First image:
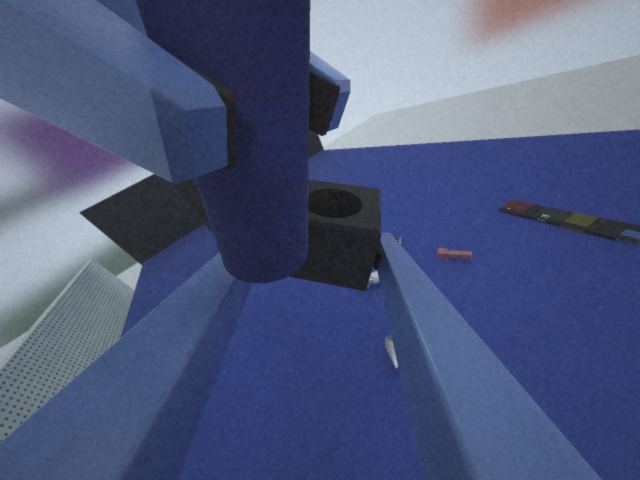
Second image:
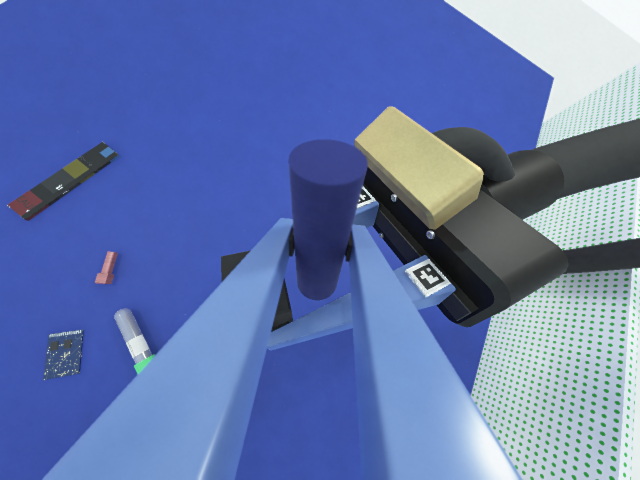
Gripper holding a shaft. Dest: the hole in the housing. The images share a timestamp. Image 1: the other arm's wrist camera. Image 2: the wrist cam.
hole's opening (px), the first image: (333, 201)
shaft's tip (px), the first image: (266, 251)
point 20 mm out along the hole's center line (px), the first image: (338, 141)
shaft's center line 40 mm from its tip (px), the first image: (234, 32)
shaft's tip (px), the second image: (317, 281)
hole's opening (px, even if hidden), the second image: (255, 274)
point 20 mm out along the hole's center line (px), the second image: (246, 253)
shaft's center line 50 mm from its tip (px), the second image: (323, 213)
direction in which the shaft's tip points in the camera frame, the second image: [-0.05, 0.60, 0.79]
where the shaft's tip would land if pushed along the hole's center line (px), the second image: (317, 281)
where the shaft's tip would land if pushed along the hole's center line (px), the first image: (266, 251)
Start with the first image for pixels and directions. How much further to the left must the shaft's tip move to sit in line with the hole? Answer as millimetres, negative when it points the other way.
-19.4
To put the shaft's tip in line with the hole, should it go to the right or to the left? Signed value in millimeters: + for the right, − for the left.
19.4
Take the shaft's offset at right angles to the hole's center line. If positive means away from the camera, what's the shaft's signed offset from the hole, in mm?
-26.1 mm
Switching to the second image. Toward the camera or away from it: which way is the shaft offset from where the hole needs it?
Toward
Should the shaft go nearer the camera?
No
